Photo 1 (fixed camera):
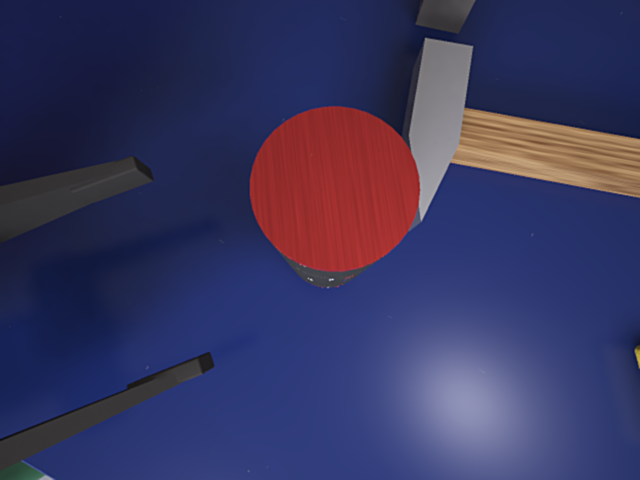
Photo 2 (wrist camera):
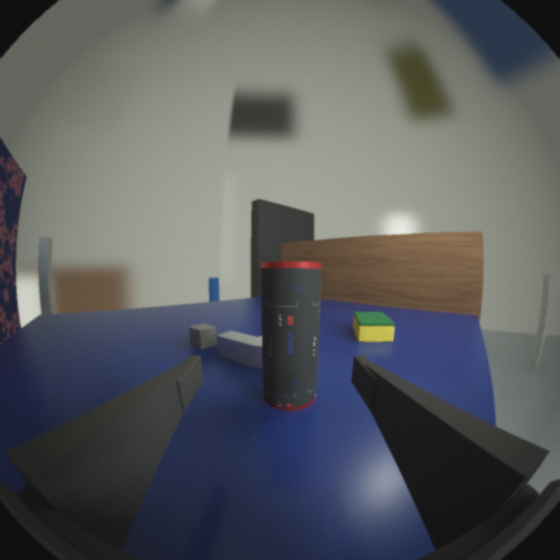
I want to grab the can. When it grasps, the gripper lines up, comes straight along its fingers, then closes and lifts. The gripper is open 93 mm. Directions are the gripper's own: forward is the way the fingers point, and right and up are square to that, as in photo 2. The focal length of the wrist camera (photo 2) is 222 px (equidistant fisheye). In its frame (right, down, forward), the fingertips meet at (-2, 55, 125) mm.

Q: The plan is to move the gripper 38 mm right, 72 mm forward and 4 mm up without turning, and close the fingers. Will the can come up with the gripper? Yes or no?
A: No

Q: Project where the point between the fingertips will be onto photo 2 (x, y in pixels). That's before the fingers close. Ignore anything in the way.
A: (319, 332)

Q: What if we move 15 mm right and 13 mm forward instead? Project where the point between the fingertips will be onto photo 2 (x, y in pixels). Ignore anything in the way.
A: (299, 363)

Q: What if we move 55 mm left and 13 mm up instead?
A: (188, 348)

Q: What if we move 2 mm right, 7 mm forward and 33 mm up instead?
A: (280, 317)

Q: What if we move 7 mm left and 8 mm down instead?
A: (265, 384)

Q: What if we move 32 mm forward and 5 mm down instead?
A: (277, 358)

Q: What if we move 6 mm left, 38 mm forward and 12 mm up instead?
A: (269, 334)

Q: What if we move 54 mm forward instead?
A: (277, 343)

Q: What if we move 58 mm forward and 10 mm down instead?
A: (277, 352)
